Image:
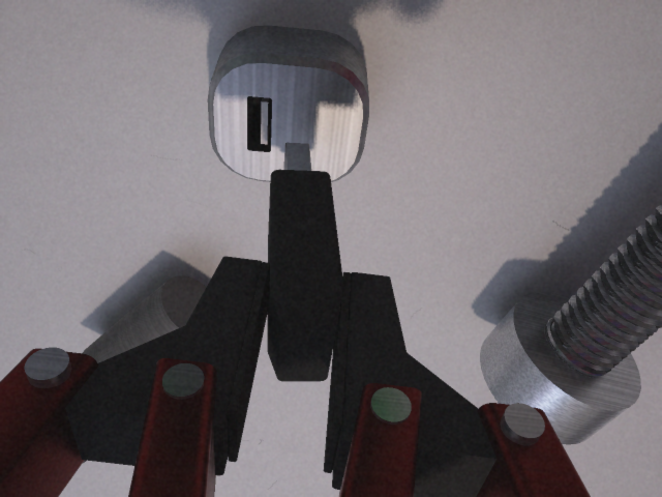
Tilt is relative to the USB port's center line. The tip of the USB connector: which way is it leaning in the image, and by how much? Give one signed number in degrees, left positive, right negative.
5.0°
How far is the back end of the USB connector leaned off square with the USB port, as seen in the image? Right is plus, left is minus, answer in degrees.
5.0°
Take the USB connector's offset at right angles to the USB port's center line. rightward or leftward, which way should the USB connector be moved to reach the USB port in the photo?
leftward
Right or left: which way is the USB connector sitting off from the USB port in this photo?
right
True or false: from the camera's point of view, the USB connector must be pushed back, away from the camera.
False
